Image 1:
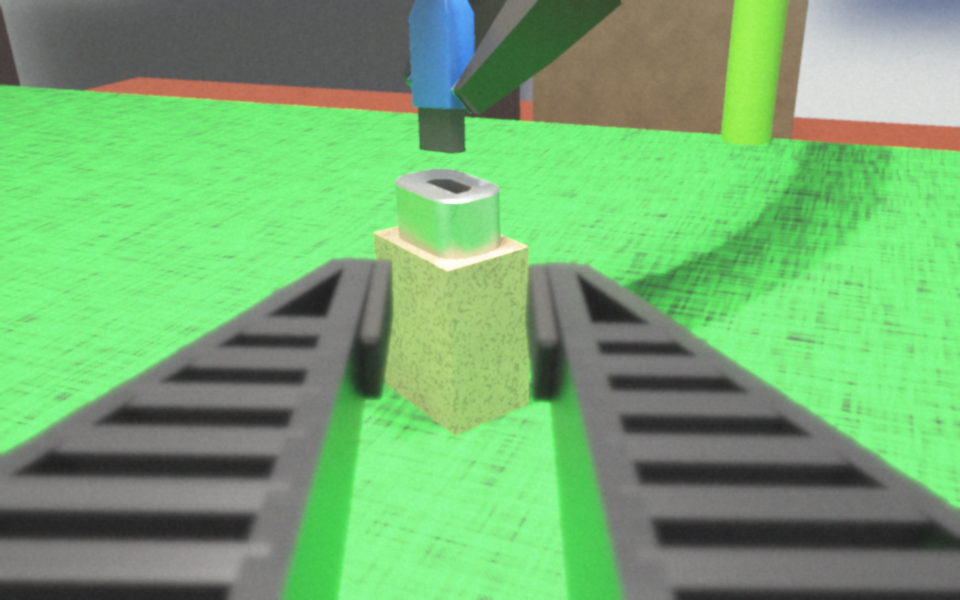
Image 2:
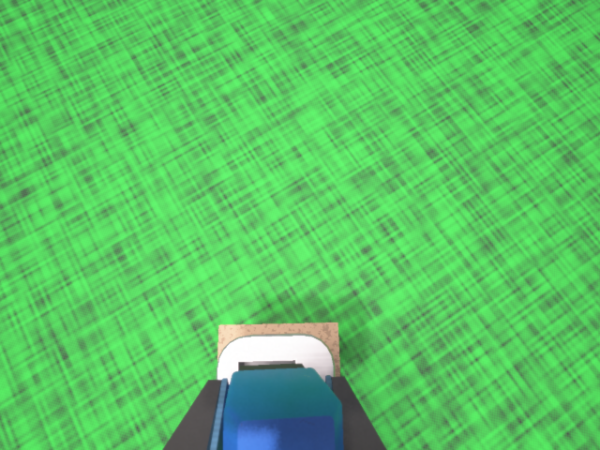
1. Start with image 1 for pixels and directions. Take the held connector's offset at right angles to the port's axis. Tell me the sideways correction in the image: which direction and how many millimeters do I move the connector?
Right, 2 mm
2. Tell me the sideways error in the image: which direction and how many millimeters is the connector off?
Left, 2 mm
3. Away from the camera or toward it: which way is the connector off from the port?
away
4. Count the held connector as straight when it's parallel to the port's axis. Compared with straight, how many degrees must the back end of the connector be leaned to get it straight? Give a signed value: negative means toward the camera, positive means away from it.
-9°
